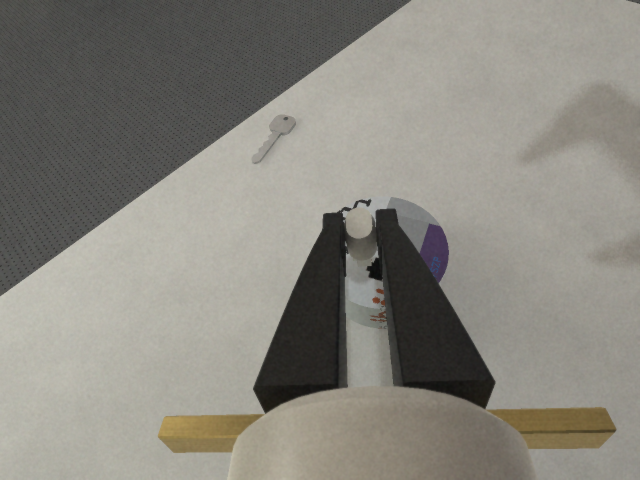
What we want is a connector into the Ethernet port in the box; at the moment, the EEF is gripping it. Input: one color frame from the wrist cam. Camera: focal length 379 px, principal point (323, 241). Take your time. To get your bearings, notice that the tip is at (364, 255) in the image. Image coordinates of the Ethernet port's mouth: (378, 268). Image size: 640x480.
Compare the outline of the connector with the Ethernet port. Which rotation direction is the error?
Counterclockwise

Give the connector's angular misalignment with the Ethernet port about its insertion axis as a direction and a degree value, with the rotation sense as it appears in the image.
anticlockwise 23 deg

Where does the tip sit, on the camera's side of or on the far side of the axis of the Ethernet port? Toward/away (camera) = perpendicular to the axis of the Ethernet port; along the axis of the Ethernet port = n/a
Far side

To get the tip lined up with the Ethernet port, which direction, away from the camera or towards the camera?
Towards

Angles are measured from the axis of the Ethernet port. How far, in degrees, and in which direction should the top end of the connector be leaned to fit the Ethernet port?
2° to the right

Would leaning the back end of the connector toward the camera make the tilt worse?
Yes

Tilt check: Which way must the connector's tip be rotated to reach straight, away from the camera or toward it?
The tip must be rotated 6° toward the camera.
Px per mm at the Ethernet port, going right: 2.0
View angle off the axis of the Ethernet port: 27°
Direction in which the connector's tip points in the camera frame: [0.16, 0.42, 0.89]
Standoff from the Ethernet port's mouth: 10.5 mm
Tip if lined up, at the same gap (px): (378, 259)
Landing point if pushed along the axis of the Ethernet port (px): (364, 265)
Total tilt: 7°
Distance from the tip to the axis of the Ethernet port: 7.4 mm
